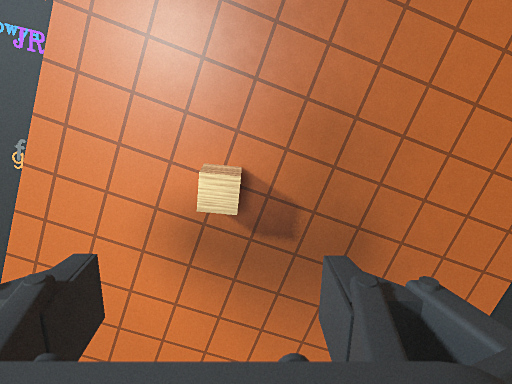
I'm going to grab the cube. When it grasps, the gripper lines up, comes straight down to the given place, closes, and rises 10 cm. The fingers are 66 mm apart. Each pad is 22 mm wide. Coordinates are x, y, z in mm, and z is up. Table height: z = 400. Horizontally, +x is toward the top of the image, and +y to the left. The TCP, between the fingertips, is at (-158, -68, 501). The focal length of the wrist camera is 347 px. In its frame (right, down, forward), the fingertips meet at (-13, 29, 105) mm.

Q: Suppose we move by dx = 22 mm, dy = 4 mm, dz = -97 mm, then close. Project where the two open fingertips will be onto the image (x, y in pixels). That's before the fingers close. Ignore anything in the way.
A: (161, 154) and (281, 156)

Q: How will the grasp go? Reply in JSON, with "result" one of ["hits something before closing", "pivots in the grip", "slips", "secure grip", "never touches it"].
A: {"result": "secure grip"}

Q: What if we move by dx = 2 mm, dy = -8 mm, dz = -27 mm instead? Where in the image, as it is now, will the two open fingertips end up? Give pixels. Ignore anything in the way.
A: (151, 242) and (327, 243)

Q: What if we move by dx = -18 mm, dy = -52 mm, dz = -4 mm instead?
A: (273, 325) and (471, 326)
